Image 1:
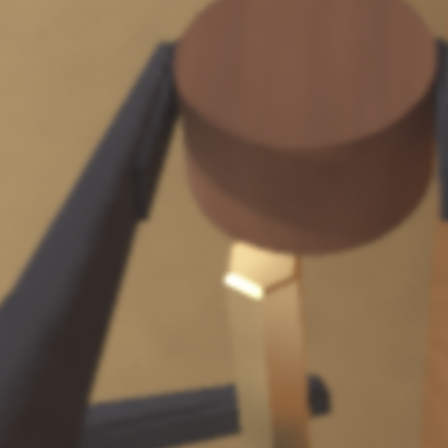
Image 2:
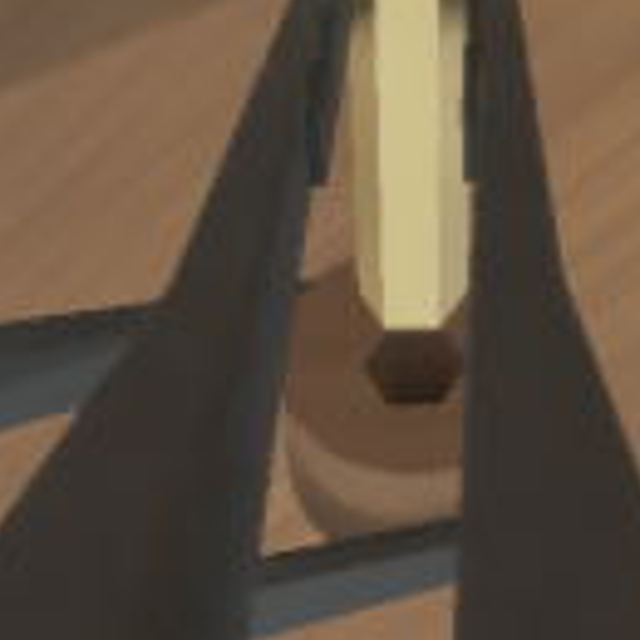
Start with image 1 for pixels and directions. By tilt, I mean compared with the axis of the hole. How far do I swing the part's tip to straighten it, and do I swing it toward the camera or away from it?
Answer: 2°, away from the camera
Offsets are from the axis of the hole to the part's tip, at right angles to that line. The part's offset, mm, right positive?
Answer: -4.4 mm
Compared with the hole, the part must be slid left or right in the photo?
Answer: Right
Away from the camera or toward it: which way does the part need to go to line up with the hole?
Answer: toward
